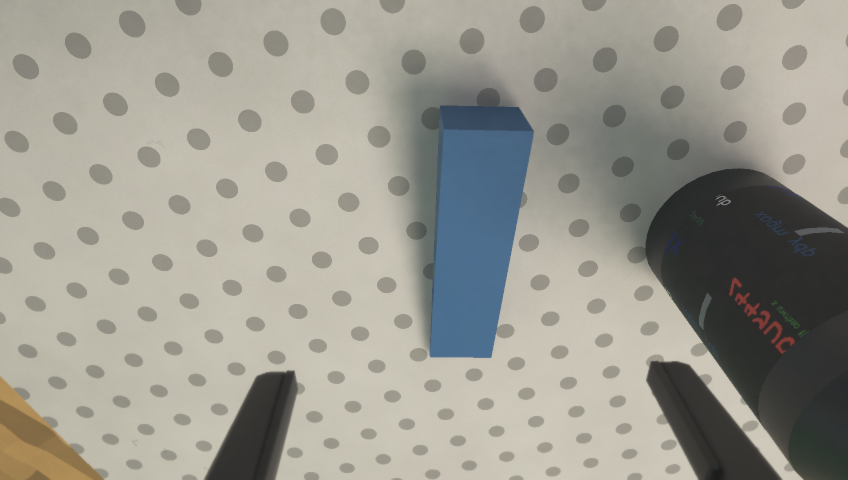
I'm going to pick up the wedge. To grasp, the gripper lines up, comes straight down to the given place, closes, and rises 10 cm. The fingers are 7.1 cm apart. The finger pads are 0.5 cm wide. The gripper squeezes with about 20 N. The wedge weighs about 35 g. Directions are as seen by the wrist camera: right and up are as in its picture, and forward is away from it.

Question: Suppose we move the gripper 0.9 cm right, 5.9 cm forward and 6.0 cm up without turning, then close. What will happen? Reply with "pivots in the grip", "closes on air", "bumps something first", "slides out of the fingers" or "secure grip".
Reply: secure grip
